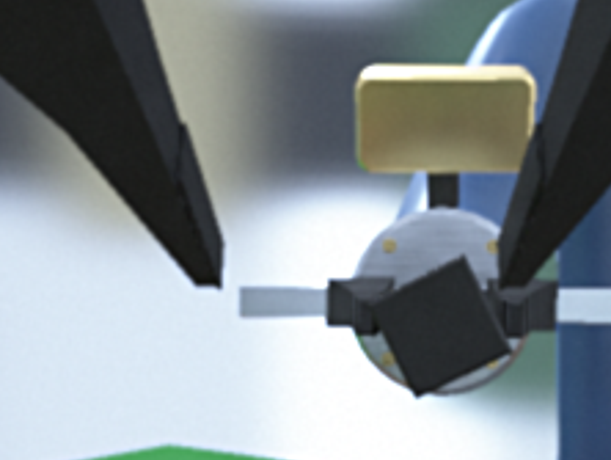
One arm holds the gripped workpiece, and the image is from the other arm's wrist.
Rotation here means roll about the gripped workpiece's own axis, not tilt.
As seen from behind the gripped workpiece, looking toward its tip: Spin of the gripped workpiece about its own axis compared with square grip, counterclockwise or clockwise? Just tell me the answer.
clockwise
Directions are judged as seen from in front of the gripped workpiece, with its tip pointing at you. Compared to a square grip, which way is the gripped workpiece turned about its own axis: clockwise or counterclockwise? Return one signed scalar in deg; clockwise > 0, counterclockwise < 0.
-28
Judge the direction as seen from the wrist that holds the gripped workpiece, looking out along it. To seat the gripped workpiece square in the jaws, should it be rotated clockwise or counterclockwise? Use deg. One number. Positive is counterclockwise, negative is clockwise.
28
